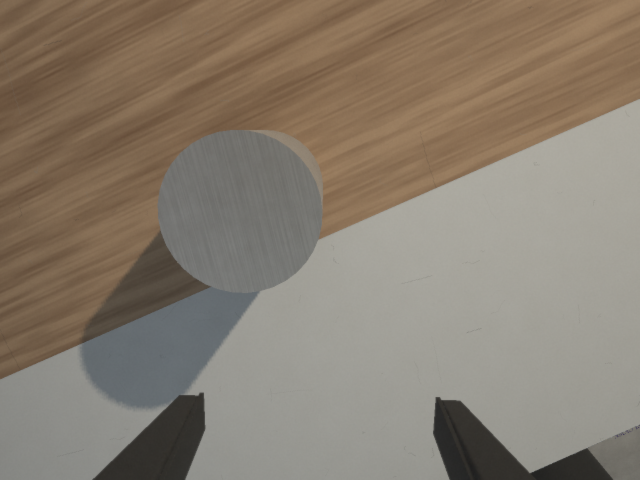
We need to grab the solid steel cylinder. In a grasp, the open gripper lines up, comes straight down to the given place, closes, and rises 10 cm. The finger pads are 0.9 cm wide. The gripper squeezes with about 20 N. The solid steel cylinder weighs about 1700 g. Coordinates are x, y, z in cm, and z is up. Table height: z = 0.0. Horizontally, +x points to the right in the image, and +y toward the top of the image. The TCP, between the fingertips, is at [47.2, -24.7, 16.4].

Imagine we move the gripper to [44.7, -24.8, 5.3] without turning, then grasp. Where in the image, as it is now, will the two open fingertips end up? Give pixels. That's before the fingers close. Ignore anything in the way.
[207, 269] and [318, 271]

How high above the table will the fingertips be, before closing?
5.3 cm

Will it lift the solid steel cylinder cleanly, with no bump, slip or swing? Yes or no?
No

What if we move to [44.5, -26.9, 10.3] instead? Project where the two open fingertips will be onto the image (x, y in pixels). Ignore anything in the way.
[170, 371] and [311, 373]

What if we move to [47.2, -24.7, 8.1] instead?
[257, 287] and [385, 289]

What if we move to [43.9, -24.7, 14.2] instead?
[91, 361] and [280, 365]

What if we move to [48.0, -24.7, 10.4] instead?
[274, 309] and [420, 311]

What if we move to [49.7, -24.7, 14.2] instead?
[326, 363] and [517, 367]

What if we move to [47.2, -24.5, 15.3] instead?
[215, 375] and [424, 379]

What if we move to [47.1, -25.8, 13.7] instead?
[227, 394] and [406, 397]
